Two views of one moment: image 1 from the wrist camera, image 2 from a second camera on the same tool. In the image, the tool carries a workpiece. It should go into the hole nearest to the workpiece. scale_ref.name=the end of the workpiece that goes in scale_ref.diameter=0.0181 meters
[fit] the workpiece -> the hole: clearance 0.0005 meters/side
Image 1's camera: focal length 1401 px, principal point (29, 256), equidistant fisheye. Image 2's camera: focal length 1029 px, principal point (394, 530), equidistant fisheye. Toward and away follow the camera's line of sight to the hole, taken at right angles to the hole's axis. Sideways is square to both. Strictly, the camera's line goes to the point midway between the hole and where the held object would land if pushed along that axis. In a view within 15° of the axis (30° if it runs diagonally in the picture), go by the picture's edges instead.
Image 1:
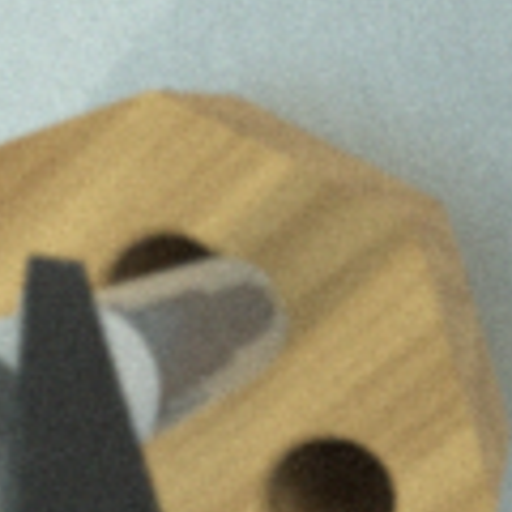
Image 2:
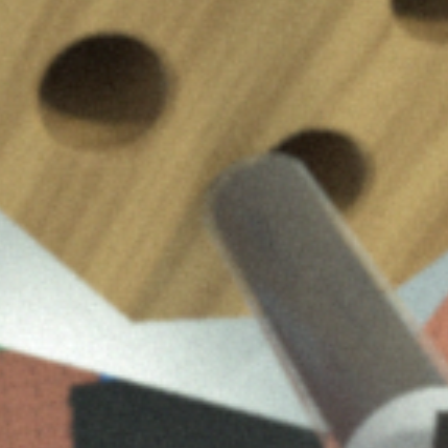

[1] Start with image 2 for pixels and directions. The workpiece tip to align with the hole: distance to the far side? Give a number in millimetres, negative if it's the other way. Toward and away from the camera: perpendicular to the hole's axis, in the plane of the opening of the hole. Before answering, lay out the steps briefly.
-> Image 2: tip at (256, 200), hole at (312, 185)
Image 1: tip at (226, 320), hole at (166, 298)
Let g be the gap along the axis, d the offset away from image 2's camera, and s the offset to the right in image 2
s ≈ -8.8 mm
In image 2 it looks -2.7 mm out along the axis: 0.59 g + 0.81 d + 0.04 s = -2.7
In image 1 it looks 6.3 mm across the axis (down is positive): -0.97 d - 0.26 s = 6.3
Solving: g = 1.7 mm, d = -4.1 mm
Final answer: 4.1

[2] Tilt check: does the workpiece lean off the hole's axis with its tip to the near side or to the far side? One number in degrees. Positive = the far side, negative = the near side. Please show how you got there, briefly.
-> If it were straight, the workpiece would be seen about 35° from end-on
It's seen about 36° from end-on
Its rear end leans 36 - 35 = 1° to the far side, so its tip points to the near side
Final answer: -1

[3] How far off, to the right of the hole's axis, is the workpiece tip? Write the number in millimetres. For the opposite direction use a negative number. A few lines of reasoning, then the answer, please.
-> Tip at (256, 200), hole at (312, 185)
Gap along the axis ≈ 1.7 mm
Pushed straight in, it lands at (253, 195)
Its miss has a component of 55.8 px left
Scale that way ≈ 6.35 px/mm
Offset = 55.8 / 6.35 = 8.8 mm
Final answer: -8.8
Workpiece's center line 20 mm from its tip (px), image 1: (184, 339)
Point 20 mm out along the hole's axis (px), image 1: (125, 317)
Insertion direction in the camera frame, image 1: [0.36, -0.09, 0.93]
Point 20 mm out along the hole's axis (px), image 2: (355, 253)
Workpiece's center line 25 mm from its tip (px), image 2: (313, 290)
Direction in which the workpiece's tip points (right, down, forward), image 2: [-0.41, -0.72, 0.56]
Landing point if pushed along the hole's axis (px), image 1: (229, 318)

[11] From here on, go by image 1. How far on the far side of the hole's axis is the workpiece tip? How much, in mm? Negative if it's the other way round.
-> -7.0
